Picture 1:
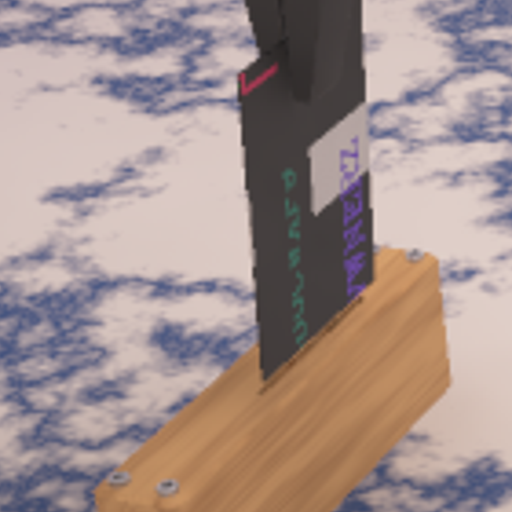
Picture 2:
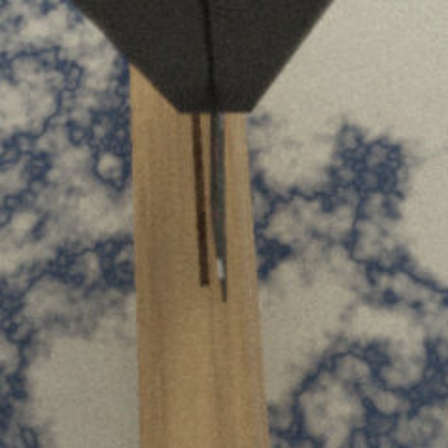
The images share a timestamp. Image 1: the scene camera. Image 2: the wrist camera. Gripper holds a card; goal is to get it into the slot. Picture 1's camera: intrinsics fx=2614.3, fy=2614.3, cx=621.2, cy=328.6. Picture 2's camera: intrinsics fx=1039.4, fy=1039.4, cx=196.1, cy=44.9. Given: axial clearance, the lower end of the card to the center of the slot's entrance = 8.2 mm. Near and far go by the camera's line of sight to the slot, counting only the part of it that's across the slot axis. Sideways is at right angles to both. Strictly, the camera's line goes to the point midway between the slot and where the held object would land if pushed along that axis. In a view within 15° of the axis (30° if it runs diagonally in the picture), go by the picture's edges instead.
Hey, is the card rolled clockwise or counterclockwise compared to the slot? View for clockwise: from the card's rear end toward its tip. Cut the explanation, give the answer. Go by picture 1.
Clockwise

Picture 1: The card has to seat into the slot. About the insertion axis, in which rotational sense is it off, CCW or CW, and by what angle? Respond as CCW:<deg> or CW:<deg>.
CW:3

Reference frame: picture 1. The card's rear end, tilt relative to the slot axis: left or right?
Right

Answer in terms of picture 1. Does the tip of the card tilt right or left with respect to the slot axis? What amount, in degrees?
Left, 3°

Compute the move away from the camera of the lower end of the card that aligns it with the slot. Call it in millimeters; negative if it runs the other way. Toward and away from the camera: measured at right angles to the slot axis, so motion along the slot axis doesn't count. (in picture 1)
8.7

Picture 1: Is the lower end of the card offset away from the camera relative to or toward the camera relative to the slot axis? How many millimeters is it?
Toward, 8.7 mm

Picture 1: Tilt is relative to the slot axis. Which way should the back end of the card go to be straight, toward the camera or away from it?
Away from the camera, by 6°.

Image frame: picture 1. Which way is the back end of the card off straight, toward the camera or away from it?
Toward the camera, by 6°.

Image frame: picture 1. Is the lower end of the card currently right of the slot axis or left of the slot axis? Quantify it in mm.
Right, 2.4 mm

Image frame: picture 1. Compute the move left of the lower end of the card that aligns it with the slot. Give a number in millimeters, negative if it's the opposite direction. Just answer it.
2.4

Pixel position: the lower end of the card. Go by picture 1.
[320, 329]

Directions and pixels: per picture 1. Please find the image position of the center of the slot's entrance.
[312, 343]

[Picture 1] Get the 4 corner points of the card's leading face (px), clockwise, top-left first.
[264, 379], [370, 281], [373, 282], [267, 380]

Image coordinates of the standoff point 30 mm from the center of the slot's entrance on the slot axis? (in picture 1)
[298, 240]

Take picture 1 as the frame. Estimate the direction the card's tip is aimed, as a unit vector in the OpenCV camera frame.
[-0.01, 0.84, 0.55]

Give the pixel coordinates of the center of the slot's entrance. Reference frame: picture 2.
[198, 169]

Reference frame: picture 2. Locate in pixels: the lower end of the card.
[223, 180]

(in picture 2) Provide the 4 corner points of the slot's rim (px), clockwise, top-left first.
[188, 64], [197, 63], [209, 285], [199, 286]

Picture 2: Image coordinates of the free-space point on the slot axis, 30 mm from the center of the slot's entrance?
[176, 126]

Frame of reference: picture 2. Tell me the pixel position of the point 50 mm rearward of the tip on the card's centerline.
[218, 113]

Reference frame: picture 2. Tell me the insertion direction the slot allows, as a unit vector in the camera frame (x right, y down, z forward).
[0.15, 0.41, 0.90]

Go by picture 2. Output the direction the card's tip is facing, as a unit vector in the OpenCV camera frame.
[0.04, 0.37, 0.93]

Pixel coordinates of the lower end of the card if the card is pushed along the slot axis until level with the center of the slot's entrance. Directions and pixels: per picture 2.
[228, 191]

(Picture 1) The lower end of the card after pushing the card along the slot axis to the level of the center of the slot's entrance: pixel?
[324, 357]

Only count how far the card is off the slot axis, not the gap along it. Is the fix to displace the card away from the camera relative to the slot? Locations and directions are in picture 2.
Yes

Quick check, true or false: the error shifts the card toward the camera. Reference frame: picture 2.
True
